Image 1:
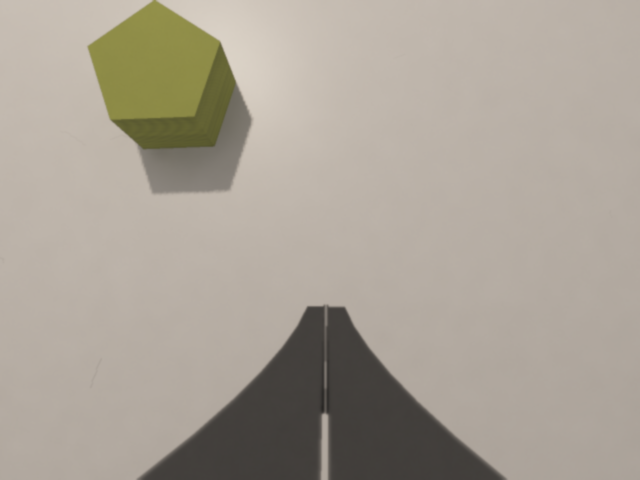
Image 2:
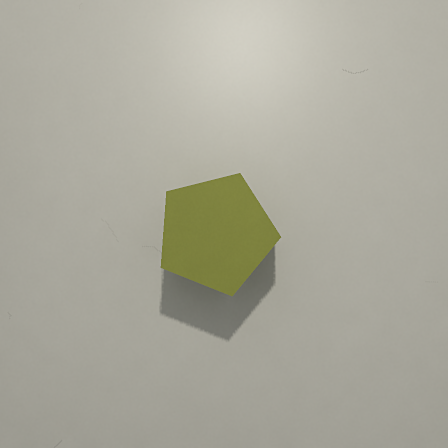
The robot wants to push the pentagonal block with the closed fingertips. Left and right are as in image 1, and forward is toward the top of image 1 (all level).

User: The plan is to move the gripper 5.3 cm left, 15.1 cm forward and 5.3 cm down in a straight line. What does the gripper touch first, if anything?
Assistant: The pentagonal block
